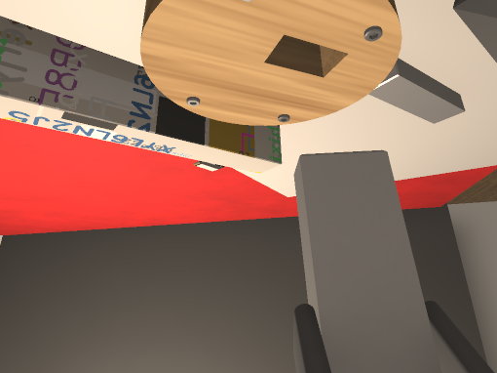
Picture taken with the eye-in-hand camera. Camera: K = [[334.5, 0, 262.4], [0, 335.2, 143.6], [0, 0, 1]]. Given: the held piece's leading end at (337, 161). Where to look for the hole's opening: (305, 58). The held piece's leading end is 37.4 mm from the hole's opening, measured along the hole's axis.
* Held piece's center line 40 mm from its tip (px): (365, 324)

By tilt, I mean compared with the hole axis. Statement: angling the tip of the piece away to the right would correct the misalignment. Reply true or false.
true

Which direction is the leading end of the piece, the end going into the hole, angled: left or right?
left
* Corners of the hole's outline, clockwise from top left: (284, 34), (348, 53), (323, 77), (264, 62)
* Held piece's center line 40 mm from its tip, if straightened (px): (358, 324)
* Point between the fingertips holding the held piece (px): (364, 326)
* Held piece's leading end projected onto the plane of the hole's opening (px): (323, 51)
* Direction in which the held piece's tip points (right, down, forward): [-0.07, -0.90, 0.43]

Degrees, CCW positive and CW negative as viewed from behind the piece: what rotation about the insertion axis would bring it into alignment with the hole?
-23°

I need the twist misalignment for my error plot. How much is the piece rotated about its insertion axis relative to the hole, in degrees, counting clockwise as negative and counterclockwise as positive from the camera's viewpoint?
23°

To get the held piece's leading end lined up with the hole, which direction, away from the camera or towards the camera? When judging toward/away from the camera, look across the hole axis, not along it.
Away

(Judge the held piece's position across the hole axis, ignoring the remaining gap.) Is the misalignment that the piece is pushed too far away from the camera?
No
